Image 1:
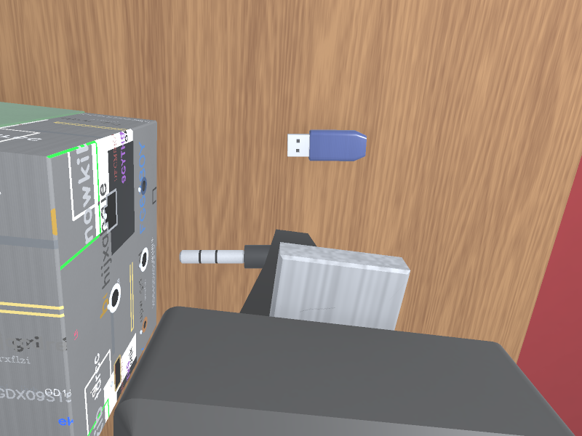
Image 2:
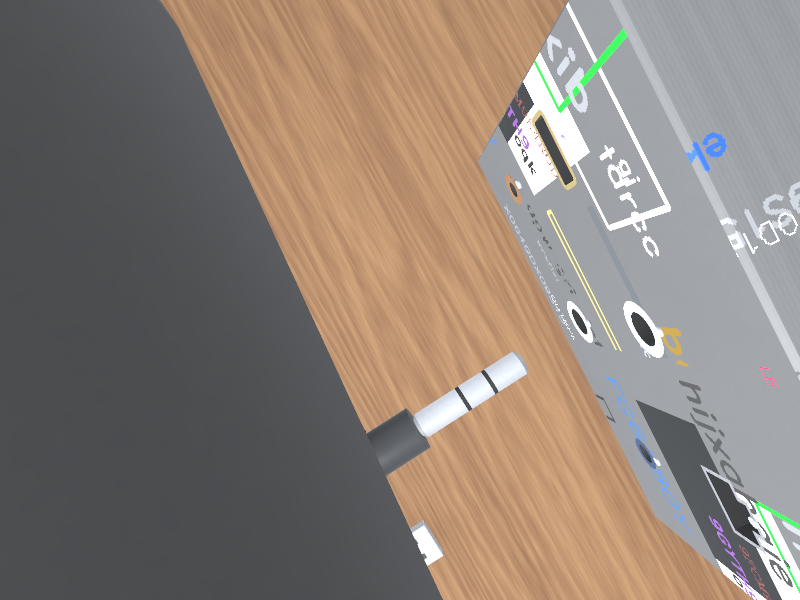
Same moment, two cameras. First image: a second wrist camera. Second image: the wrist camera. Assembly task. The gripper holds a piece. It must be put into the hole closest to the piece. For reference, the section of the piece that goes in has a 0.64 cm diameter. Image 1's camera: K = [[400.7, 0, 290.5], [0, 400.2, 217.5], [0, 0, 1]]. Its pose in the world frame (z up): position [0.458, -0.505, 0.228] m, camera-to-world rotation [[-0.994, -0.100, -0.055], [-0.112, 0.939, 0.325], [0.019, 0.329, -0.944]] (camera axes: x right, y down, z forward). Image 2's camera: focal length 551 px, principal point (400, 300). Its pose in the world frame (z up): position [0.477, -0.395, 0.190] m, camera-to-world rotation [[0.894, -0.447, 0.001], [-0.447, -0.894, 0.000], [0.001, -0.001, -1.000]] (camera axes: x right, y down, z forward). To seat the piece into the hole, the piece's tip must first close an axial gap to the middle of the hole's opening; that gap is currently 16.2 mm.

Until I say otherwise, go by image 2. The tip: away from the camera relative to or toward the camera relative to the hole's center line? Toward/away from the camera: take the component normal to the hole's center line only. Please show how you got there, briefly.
Image 2: tip at (522, 360), hole at (579, 321)
Image 1: tip at (180, 256), hole at (144, 259)
Let g be the gap along the axis, d the offset away from image 2's camera, and s the offset downward in image 2
s ≈ 2.2 mm
In image 2 it looks 16.1 mm out along the axis: 0.97 g + 0.26 d = 16.1
In image 1 it looks -2.9 mm across the axis (down is positive): -0.61 d - 0.79 s = -2.9
Solving: g = 16.1 mm, d = 1.9 mm
=> Away
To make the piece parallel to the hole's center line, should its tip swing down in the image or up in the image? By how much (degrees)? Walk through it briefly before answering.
Tip at (522, 360)
30 mm back along its center line: (418, 427)
If it were straight, that would be at (411, 416)
The difference has a component of 13.1 px down in the image
At about 4.23 px/mm, that's 13.1 / 4.23 = 3.1 mm
Its tail end leans asin(3.1 / 30) = 6° that way, so its tip points up in the image
=> Down, 6 deg
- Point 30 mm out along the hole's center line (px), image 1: (209, 265)
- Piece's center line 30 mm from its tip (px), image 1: (245, 256)
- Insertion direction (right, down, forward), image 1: [-0.99, -0.10, -0.05]
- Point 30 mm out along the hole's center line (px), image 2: (467, 377)
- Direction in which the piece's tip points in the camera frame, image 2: [0.84, -0.54, 0.01]
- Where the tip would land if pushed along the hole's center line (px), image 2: (582, 330)
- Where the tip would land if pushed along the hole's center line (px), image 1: (145, 253)
